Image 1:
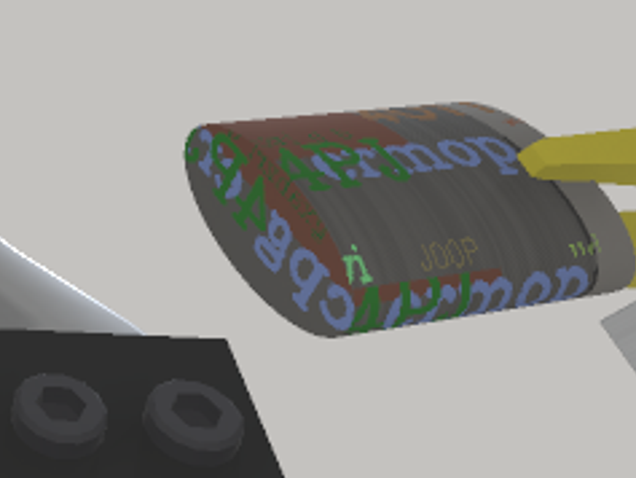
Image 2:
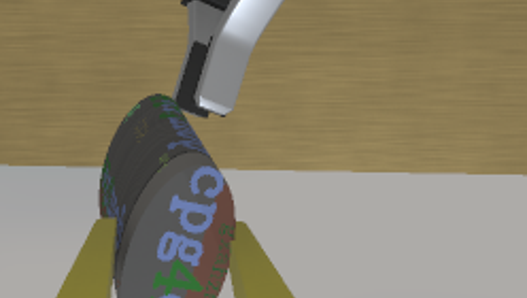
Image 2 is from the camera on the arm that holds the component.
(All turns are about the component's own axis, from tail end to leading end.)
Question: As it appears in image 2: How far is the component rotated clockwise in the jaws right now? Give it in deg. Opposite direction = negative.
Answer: 14
